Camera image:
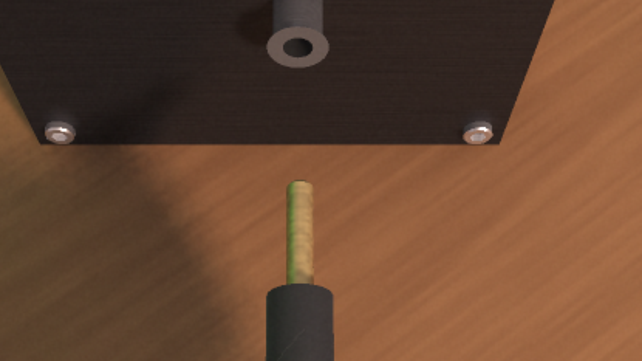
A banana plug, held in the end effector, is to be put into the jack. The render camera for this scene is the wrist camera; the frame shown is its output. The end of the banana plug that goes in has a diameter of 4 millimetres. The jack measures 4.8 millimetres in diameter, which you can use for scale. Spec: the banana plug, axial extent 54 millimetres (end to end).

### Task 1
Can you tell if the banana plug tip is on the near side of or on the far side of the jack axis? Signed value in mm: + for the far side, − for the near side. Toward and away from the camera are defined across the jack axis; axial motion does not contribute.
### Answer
-1.7
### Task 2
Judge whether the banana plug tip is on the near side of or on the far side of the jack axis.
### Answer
near side
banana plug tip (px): [299, 184]
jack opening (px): [297, 47]
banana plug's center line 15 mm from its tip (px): [299, 277]
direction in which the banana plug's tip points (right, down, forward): [0.00, -0.96, 0.27]
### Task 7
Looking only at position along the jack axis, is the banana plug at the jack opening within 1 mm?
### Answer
no
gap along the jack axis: 25.2 mm
